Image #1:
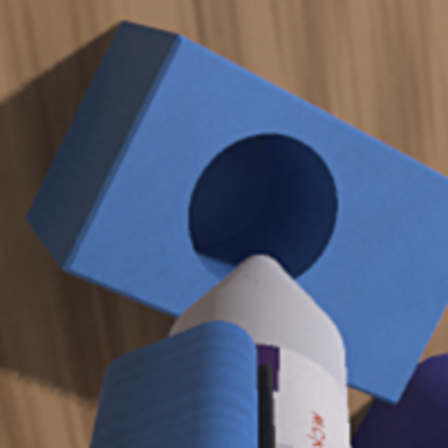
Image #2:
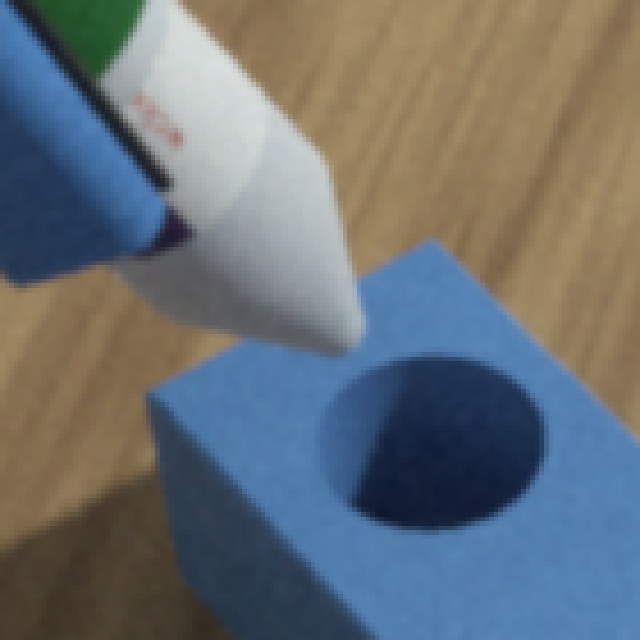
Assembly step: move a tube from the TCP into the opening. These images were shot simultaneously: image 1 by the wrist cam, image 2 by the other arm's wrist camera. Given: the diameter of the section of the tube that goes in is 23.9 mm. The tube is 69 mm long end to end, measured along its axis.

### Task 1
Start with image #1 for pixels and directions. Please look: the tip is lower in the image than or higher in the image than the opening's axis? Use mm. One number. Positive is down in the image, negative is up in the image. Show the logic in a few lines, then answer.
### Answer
Tip at [259, 272], opening at [264, 213]
Gap along the axis ≈ 18.8 mm
Pushed straight in, it lands at [218, 240]
Its miss has a component of 23.3 px down in the image
Scale that way ≈ 5.85 px/mm
Offset = 23.3 / 5.85 = 4.0 mm
Final answer: 4.0
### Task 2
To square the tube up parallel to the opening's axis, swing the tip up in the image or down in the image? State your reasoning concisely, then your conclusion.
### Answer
Tip at [259, 272]
10 mm back along its center line: [257, 310]
If it were straight, that would be at [285, 291]
The difference has a component of 18.4 px down in the image
At about 6.7 px/mm, that's 18.4 / 6.7 = 2.7 mm
Its rear end leans asin(2.7 / 10) = 16° that way, so its tip points up in the image
Final answer: down
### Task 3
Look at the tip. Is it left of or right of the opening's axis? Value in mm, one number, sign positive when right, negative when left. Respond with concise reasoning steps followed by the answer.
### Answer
Tip at [259, 272], opening at [264, 213]
Gap along the axis ≈ 18.8 mm
Pushed straight in, it lands at [218, 240]
Its miss has a component of 46.9 px left
Scale that way ≈ 5.69 px/mm
Offset = 46.9 / 5.69 = 8.2 mm
Final answer: -8.2
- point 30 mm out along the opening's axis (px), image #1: [342, 260]
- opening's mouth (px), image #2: [431, 441]
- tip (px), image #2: [341, 335]
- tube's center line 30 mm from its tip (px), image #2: [186, 182]
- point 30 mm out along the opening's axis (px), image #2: [419, 264]
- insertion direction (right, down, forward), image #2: [-0.07, 0.60, 0.80]
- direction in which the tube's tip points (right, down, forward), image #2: [0.39, 0.45, 0.80]
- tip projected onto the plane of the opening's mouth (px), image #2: [352, 442]
